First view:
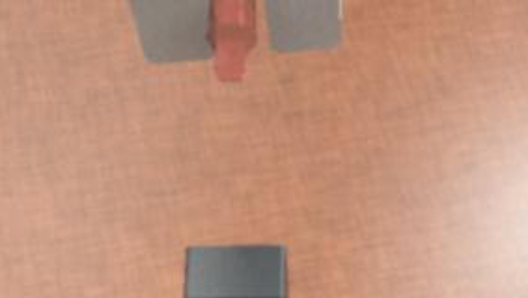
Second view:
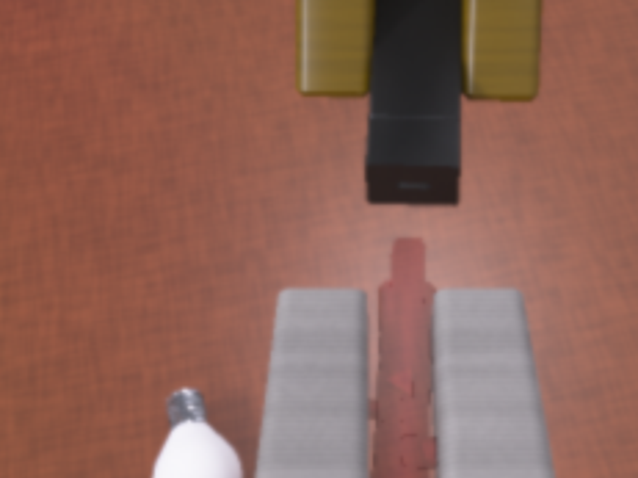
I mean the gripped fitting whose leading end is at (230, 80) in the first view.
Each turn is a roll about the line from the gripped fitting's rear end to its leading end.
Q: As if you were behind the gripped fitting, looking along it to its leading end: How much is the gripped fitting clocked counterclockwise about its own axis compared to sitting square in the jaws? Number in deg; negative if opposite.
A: 2
